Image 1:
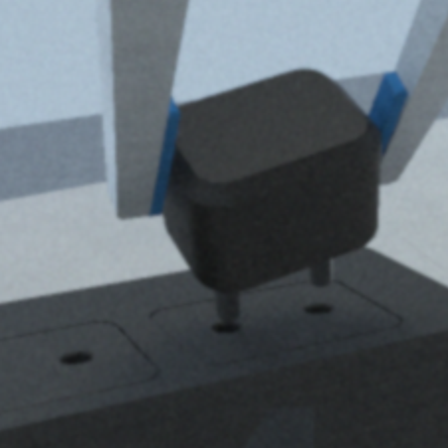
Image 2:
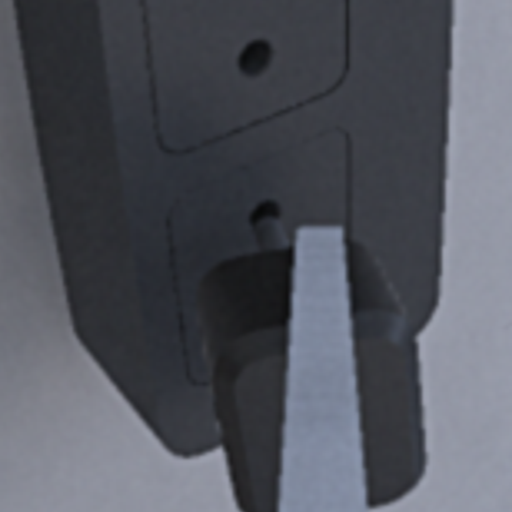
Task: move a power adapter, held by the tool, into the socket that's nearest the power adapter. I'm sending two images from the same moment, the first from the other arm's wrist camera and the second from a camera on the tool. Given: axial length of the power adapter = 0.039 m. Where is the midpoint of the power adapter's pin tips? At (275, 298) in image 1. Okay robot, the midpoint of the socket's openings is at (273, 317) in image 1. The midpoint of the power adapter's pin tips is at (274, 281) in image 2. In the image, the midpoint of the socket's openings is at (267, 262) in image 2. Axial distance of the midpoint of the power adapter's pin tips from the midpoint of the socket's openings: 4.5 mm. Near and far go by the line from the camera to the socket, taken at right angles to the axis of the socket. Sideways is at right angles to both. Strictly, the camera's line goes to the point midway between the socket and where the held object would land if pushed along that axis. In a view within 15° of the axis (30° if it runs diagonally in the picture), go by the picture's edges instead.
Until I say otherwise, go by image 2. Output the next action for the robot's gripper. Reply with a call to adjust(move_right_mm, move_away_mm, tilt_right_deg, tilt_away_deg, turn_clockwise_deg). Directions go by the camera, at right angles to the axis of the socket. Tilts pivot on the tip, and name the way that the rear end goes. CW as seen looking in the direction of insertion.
adjust(1.4, 1.0, 15, 22, 0)
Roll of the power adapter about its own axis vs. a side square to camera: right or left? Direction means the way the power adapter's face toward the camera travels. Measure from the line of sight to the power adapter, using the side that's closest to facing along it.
Right
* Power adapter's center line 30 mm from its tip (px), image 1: (267, 168)
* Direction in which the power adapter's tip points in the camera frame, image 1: [0.02, 0.61, 0.80]
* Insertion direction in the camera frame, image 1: [0.04, 0.90, 0.44]
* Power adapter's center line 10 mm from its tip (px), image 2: (286, 316)
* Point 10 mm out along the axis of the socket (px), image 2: (305, 297)
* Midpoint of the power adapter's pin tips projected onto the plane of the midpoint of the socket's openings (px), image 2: (258, 266)
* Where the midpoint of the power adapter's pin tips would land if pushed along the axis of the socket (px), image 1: (276, 320)
